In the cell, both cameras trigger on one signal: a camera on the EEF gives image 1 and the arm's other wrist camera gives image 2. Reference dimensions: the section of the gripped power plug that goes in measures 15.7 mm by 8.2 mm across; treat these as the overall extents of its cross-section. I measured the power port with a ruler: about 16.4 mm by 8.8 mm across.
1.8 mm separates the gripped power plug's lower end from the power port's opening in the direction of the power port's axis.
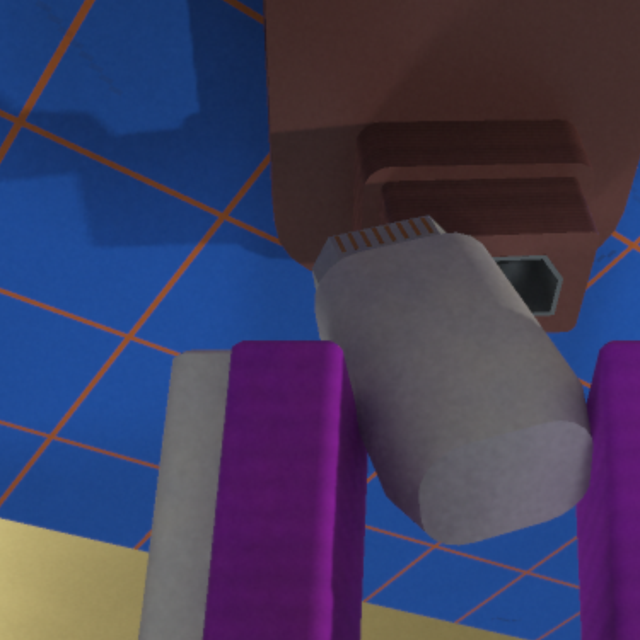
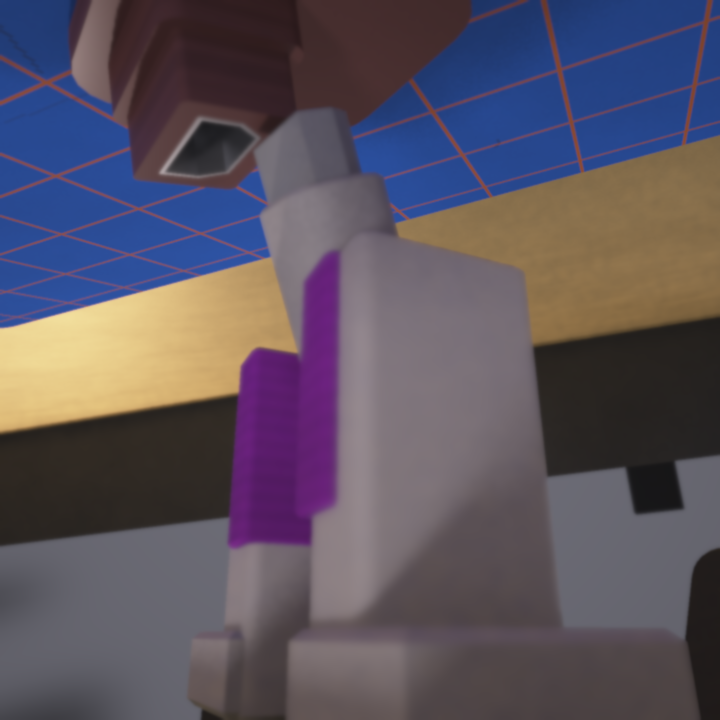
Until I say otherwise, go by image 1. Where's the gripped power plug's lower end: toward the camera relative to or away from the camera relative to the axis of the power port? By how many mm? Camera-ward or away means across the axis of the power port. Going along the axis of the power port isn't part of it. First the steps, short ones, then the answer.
Image 1: leading end at (382, 258), power port at (490, 288)
Image 2: leading end at (300, 127), power port at (211, 151)
Let g be the gap along the axis, d the offset away from image 1's camera, and s the offset to the right in image 1
s ≈ -11.1 mm
In image 1 it looks -6.3 mm out along the axis: 0.72 g + 0.69 d + 0.04 s = -6.3
In image 2 it looks 11.9 mm across the axis (right is positive): -0.99 d - 0.15 s = 11.9
Solving: g = 1.8 mm, d = -10.3 mm
Answer: 10.3 mm toward
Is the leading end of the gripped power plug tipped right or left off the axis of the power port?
left
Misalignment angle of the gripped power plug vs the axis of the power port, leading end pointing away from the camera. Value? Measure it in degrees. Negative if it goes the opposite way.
11
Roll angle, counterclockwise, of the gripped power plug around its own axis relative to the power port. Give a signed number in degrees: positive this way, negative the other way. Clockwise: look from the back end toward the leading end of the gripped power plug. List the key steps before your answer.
Across its leading end, its midline runs from (312, 274) to (450, 242)
Matched to the power port, that would run from (311, 266) to (450, 249)
So it's rolled about 7° counterclockwise
Answer: 7
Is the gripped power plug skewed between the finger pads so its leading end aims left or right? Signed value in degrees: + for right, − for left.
-19
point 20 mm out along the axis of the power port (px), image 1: (525, 420)
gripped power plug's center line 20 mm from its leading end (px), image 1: (438, 359)
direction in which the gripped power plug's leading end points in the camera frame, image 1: [-0.33, -0.61, 0.72]
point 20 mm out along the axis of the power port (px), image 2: (227, 286)
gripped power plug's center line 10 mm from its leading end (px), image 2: (320, 201)
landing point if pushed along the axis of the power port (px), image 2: (298, 114)
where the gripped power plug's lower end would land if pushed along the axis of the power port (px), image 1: (380, 246)
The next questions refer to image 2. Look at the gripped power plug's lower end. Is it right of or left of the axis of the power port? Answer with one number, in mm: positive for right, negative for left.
12.5
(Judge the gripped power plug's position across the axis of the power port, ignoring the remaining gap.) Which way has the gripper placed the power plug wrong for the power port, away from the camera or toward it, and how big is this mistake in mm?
Toward the camera, 8.5 mm.
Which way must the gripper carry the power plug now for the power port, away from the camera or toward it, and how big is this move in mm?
Away from the camera, 8.5 mm.
